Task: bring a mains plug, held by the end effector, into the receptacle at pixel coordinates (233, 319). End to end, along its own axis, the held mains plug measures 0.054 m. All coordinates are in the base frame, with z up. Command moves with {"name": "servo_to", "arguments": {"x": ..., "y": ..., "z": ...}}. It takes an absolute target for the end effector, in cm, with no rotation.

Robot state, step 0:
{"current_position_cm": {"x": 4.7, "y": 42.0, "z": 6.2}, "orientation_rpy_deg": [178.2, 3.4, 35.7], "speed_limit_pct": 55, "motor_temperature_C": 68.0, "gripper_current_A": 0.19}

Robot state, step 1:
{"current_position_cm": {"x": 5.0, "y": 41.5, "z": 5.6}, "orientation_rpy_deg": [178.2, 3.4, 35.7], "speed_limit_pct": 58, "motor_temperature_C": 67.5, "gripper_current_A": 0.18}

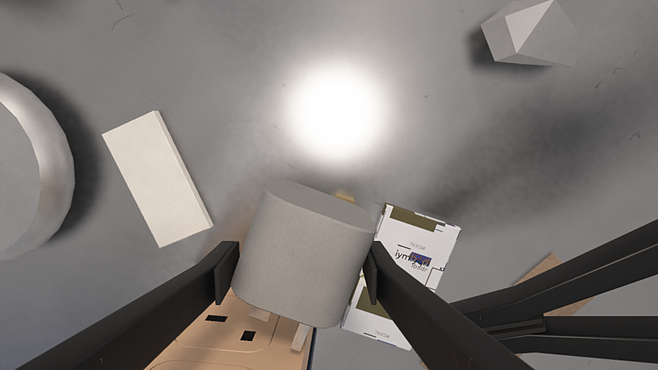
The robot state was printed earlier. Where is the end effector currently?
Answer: {"x": 5.0, "y": 41.5, "z": 5.6}
